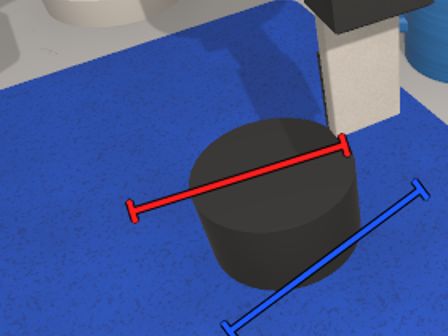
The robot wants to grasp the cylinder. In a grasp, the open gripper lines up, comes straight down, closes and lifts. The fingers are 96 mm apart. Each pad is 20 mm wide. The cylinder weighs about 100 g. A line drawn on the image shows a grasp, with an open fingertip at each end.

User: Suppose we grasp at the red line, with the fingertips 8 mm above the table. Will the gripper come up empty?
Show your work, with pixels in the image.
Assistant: Open fingertips: (132, 211) and (344, 145)
Way in: clear.
The fingers overlap it by 27 mm from their tips.
They meet a corner or a slope.
That's too steep for friction to hold.
Answer: Yes
